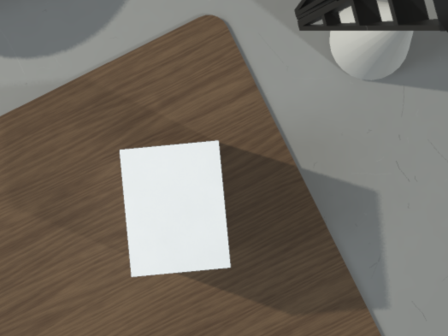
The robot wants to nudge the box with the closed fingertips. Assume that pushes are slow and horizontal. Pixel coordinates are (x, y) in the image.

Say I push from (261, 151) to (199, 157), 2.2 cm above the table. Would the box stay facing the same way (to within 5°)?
No.
